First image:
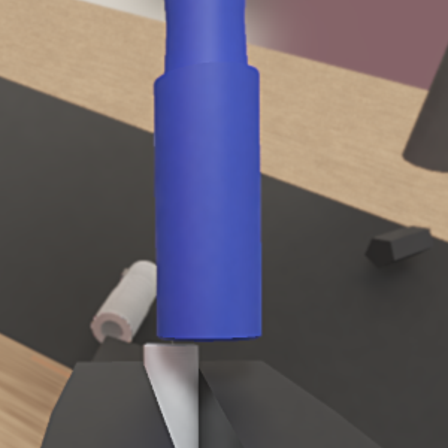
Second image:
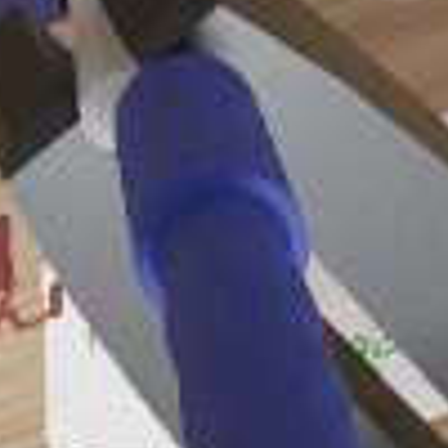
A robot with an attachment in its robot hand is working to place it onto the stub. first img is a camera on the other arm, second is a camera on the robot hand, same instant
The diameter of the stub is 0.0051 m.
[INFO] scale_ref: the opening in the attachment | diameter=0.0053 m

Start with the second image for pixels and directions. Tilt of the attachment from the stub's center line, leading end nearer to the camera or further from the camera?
nearer

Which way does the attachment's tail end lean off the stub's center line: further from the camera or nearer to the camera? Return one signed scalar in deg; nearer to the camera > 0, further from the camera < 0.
-1.8

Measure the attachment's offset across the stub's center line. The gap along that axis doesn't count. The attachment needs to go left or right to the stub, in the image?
Left

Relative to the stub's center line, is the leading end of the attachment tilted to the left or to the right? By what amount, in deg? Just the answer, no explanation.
0.0°

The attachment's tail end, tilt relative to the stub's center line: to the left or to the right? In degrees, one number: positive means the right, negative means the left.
0.0

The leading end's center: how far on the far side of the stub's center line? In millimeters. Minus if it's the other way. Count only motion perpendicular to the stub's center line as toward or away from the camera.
1.5

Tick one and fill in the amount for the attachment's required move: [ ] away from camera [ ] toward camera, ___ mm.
Toward camera, 1.5 mm

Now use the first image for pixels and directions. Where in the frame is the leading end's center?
[208, 338]

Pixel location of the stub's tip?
[170, 345]

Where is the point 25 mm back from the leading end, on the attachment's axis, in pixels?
[205, 59]

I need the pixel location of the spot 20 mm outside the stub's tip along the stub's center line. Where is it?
[169, 135]

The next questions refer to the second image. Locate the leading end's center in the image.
[185, 122]

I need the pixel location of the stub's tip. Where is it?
[120, 112]

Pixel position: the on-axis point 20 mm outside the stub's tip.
[136, 208]

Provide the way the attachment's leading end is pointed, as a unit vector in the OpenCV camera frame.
[0.00, -0.40, 0.92]

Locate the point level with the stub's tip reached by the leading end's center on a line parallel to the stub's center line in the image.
[185, 119]

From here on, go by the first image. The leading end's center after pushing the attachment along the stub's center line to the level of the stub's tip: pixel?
[208, 346]
